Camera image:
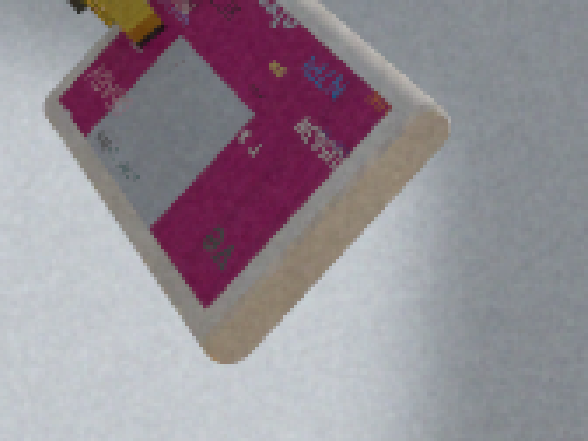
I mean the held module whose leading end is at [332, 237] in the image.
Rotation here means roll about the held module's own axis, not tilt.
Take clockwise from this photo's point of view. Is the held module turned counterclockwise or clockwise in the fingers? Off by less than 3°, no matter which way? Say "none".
Counterclockwise

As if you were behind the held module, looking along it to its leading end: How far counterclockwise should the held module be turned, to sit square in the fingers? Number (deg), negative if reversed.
11

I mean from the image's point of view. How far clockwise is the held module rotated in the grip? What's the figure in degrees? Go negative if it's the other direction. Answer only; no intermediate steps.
-11
